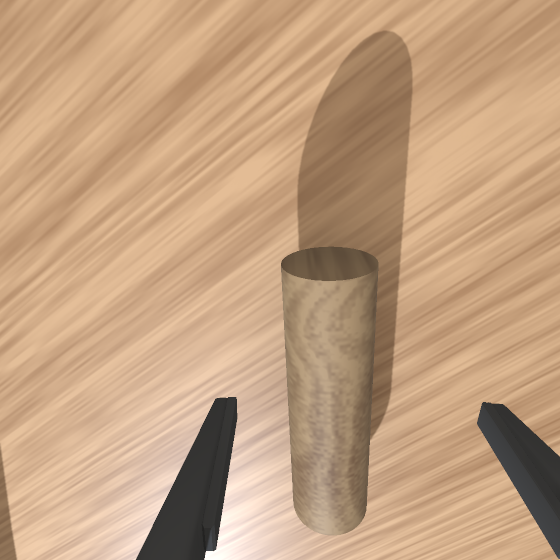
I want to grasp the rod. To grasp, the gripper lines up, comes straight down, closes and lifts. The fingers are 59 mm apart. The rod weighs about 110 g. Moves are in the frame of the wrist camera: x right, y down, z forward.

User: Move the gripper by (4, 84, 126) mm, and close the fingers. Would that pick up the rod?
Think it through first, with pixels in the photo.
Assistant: Open fingertips: (268, 485) and (373, 488)
Their height above the table: 17 mm
Way in: clear.
The fingers overlap it by 23 mm from their tips.
Width at the pads: 40 mm
Once gripped, the pads press on it head-on.
Weight: about 110 g
Center of mass: (329, 397), 65 mm horizontally from the middle of where it's gripped
The pads can hold that.
Answer: Yes.
